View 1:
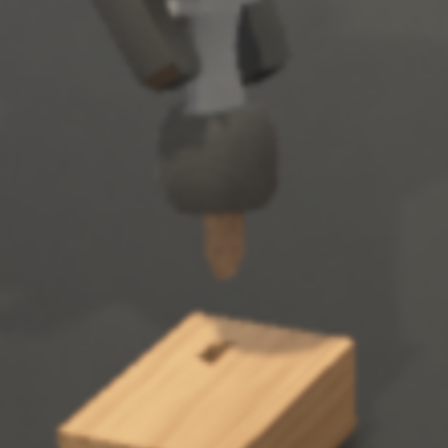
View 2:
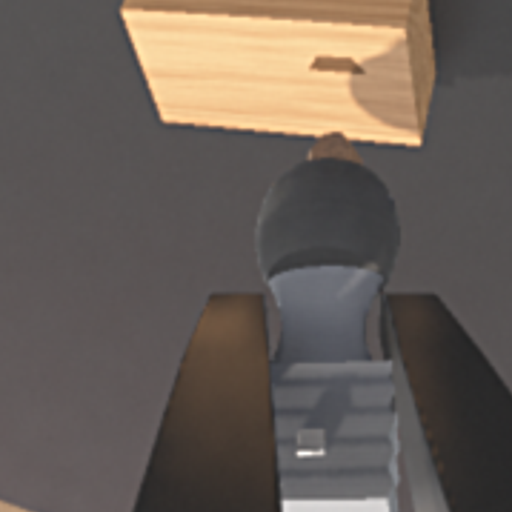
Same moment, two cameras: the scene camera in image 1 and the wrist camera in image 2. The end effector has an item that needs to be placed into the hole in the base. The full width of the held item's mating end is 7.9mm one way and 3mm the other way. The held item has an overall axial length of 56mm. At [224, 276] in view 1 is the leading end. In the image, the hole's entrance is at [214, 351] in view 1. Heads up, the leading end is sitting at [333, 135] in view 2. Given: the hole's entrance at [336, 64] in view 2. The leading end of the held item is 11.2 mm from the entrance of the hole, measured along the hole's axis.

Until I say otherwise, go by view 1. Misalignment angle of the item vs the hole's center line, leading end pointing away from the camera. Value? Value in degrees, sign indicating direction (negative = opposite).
-12.4

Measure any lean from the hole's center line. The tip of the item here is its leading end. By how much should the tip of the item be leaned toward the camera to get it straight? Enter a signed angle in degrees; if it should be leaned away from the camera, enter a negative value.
-12.4°

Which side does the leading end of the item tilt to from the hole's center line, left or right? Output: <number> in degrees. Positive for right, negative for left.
0.0

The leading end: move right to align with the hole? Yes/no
no

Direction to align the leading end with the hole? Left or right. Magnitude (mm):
2.0 mm left

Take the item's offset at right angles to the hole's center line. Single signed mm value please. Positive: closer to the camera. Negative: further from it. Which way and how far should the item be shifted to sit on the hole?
1.0

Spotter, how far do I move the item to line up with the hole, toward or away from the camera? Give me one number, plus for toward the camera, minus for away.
+1.0 mm

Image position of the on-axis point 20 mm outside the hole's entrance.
[207, 222]

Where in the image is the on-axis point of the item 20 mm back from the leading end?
[217, 136]

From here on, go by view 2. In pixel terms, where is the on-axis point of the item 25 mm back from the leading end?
[325, 286]

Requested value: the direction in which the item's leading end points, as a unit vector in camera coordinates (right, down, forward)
[0.08, -0.72, 0.69]

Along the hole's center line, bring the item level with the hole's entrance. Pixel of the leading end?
[349, 71]

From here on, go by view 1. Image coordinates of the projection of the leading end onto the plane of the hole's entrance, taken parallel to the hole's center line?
[228, 347]
